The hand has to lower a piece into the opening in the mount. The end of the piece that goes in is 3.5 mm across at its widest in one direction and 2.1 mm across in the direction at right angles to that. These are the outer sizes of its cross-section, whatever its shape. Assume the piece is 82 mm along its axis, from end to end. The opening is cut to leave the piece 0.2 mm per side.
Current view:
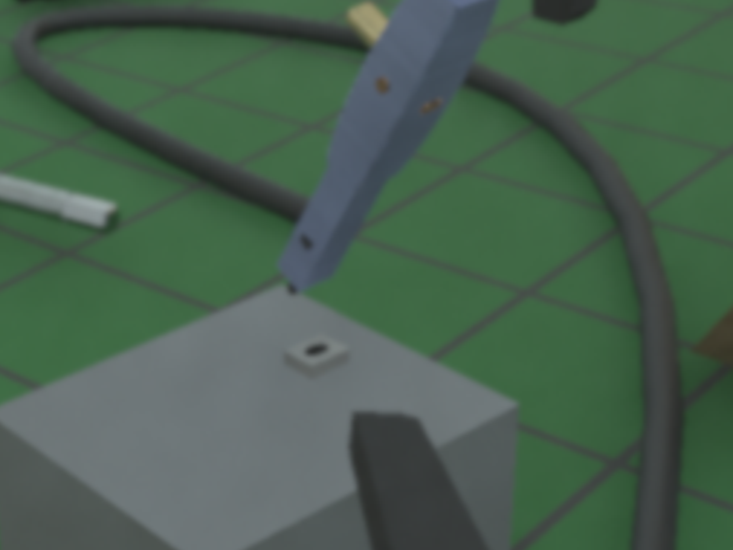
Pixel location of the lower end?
(293, 290)
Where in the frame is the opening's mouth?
(316, 349)
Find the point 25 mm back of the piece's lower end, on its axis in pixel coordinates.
(354, 179)
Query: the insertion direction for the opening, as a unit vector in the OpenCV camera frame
[0.06, 0.88, 0.46]
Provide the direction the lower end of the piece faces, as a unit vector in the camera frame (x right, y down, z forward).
[-0.23, 0.59, 0.78]
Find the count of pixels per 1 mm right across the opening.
7.3
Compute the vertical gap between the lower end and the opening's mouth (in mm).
3.3
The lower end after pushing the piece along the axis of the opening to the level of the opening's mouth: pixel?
(293, 311)
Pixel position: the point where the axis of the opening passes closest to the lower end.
(316, 328)
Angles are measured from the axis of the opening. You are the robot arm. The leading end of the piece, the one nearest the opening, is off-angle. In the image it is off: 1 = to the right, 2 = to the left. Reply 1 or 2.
2
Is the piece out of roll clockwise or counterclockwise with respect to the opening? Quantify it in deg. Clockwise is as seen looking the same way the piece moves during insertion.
Unclear from this view: somewhere between 27 deg clockwise and 26 deg counterclockwise. I'd look again from closer, or from another side.
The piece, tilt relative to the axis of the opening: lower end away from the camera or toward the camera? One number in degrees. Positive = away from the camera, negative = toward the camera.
24
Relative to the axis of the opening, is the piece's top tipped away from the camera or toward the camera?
Toward
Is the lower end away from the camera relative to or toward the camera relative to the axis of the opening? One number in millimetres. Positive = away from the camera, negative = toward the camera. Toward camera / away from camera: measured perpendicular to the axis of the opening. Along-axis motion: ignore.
11.0
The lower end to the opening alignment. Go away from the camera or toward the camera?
Toward
